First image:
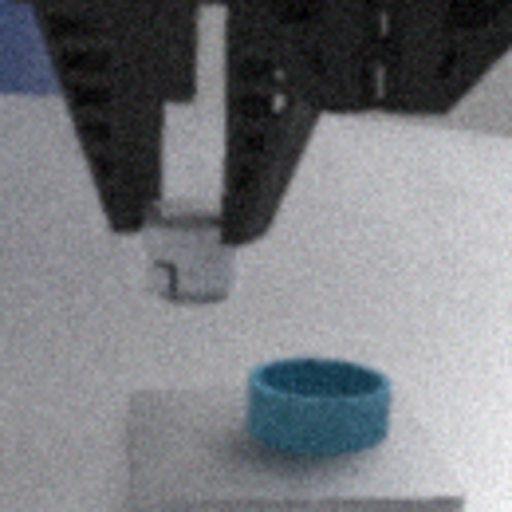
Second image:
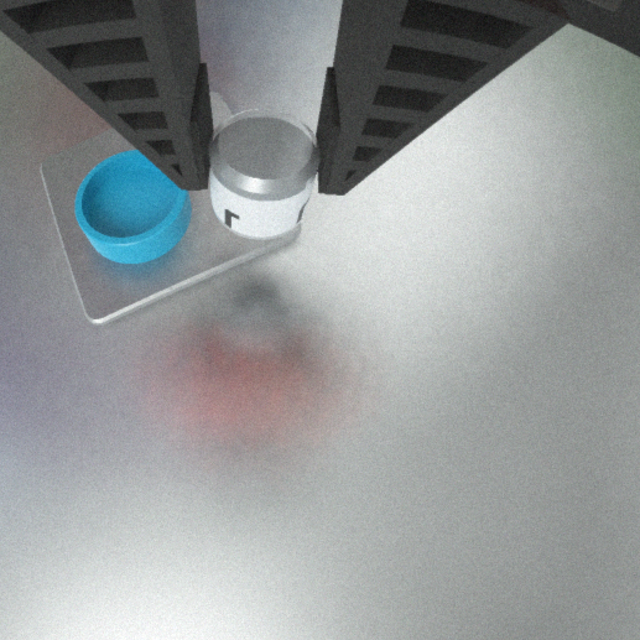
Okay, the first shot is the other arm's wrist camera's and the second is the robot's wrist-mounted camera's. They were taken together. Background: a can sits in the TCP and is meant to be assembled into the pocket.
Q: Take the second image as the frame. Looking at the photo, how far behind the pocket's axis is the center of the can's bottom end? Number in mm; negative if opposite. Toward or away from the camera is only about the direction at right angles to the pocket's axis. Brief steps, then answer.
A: The second image: leading end at [259, 202], pocket at [128, 193]
The first image: leading end at [192, 296], pocket at [320, 378]
Let g be the gap along the axis, d the offset away from the second image's camera, and s the offset to the right in the second image
s ≈ 33.3 mm
In the second image it looks -14.2 mm out along the axis: 0.6 g + 0.78 d - 0.16 s = -14.2
In the first image it looks 18.6 mm out along the axis: 0.95 g - 0.32 d + 0.01 s = 18.6
Solving: g = 12.2 mm, d = -20.8 mm
So: -20.8

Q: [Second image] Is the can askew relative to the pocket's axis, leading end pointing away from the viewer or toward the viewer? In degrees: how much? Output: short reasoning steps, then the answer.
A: If it were straight, the can would be seen about 33° from end-on
It's seen about 33° from end-on
Its top leans 33 - 33 = 0°
So: 0 deg

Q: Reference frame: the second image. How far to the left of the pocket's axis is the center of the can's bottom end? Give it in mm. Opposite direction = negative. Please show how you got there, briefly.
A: Leading end at [259, 202], pocket at [128, 193]
Gap along the axis ≈ 12.4 mm
Pushed straight in, it lands at [258, 227]
Its miss has a component of 119.7 px to the right
Scale that way ≈ 3.6 px/mm
Offset = 119.7 / 3.6 = 33.2 mm
So: -33.2
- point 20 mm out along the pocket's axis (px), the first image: [325, 295]
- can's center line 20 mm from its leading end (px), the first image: [191, 216]
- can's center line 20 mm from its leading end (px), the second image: [264, 152]
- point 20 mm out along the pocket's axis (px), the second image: [111, 151]
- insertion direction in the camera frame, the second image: [0.00, 0.28, 0.96]
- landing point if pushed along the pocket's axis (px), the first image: [191, 343]

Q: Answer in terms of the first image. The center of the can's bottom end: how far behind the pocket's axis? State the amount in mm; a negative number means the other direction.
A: 23.6

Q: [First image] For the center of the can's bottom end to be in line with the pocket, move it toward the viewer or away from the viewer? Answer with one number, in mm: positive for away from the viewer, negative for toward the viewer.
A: -23.6
